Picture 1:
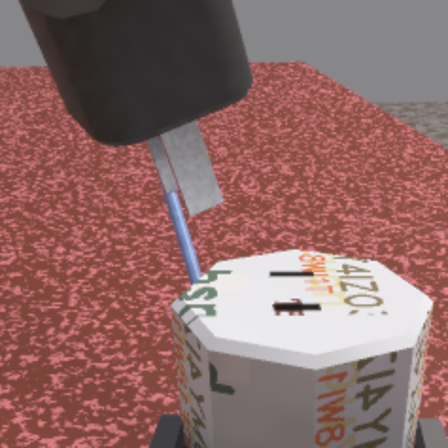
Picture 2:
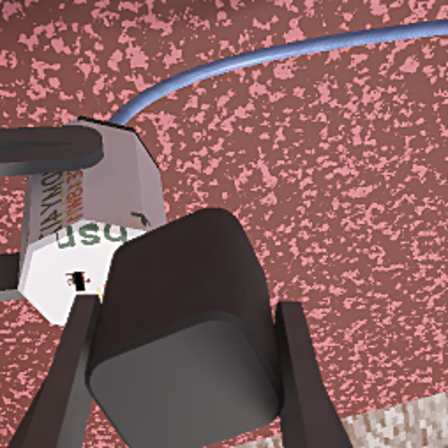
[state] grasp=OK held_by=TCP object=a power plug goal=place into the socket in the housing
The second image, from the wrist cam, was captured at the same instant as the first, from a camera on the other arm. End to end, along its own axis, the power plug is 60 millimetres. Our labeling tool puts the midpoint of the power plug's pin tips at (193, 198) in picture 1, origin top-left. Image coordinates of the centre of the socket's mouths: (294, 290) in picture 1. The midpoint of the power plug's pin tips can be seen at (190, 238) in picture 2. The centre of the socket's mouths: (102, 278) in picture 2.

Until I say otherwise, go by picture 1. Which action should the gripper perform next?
Tilt the power plug's tail end 15 degrees right and 7 degrees to the far side, pivoting on its tip. Roll it 22 degrees clockwise, as seen from its tail end. Move the power plug 16.2 mm right and 23.6 mm to the near side. Then slide it straight in.

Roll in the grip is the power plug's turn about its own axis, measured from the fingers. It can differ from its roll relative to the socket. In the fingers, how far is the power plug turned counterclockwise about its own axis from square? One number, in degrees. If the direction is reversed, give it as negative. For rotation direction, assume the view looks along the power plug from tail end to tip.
28
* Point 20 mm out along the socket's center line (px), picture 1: (295, 160)
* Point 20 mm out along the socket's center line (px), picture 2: (105, 335)
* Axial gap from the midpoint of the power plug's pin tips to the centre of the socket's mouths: 7.0 mm
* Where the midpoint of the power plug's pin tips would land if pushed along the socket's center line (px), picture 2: (187, 220)
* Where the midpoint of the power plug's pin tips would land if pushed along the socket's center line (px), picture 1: (196, 236)
